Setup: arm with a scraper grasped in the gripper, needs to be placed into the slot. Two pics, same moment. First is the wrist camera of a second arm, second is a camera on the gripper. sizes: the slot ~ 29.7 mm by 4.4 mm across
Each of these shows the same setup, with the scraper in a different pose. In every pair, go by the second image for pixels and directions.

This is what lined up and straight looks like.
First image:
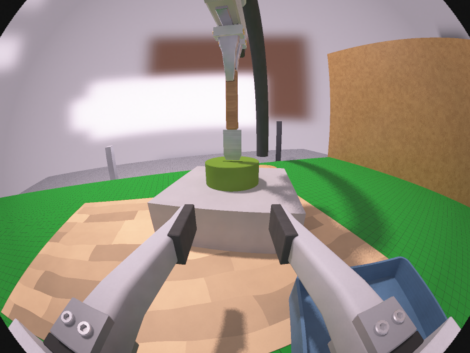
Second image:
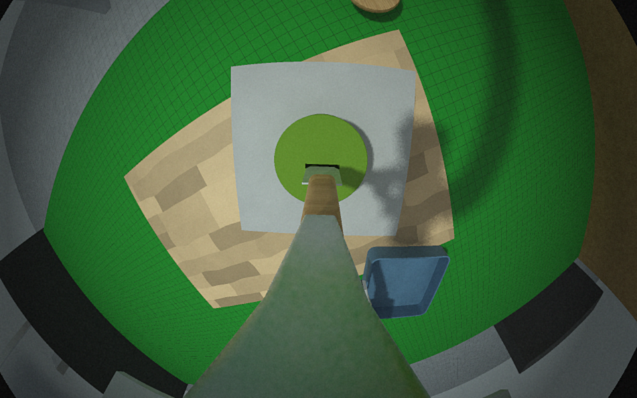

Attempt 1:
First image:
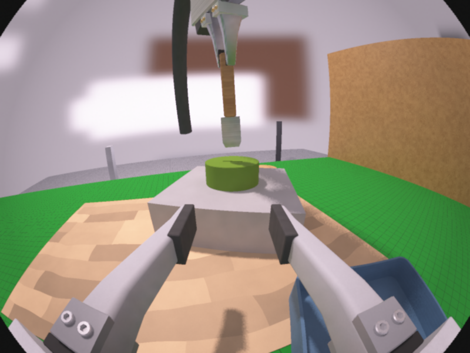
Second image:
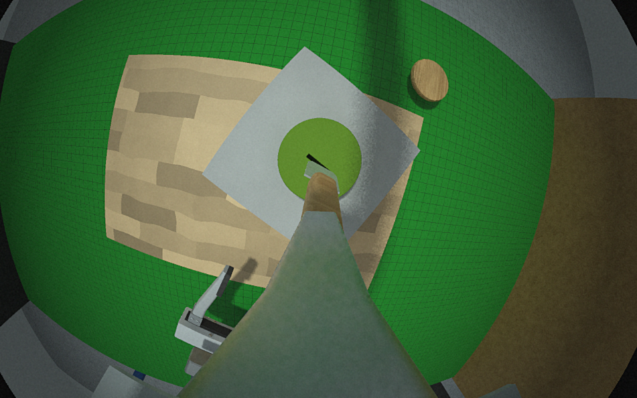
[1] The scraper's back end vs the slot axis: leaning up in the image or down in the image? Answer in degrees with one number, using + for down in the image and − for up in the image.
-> 9
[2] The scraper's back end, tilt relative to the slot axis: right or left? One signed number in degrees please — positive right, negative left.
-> -9
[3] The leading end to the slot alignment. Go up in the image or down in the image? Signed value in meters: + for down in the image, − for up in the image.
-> -0.0002
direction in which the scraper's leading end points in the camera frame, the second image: [0.05, -0.38, 0.93]

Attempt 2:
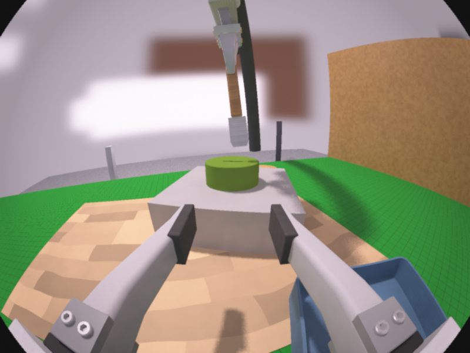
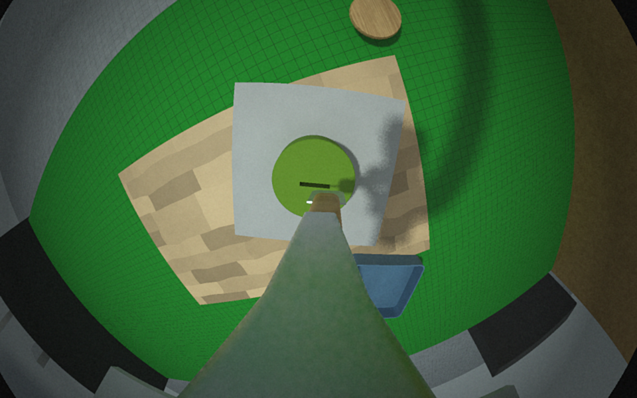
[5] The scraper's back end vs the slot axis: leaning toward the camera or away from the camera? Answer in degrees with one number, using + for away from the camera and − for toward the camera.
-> -11
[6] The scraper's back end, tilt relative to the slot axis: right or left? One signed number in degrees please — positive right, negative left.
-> -4
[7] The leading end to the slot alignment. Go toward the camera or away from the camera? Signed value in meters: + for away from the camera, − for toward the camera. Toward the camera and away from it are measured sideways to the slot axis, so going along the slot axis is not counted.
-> 0.0010
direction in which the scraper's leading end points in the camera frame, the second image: [0.10, -0.21, 0.97]

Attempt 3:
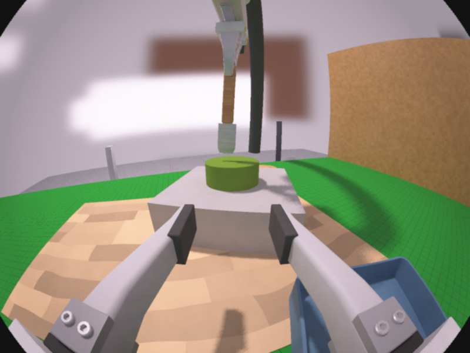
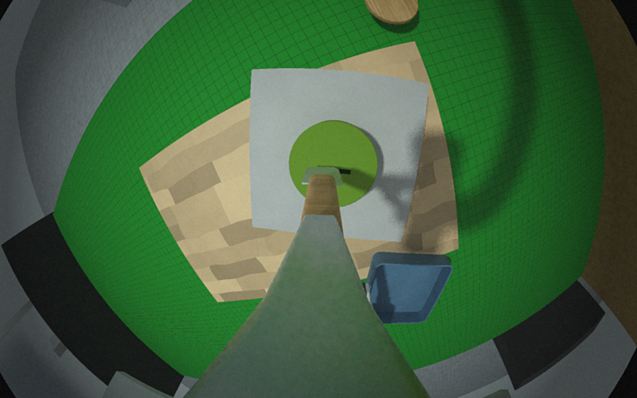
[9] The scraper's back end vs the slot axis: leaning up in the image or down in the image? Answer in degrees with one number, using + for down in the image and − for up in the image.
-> 1
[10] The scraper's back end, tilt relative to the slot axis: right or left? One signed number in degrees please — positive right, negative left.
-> 4
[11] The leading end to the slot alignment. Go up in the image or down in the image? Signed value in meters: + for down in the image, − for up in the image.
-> 0.0056
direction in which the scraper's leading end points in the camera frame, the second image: [0.05, -0.38, 0.93]
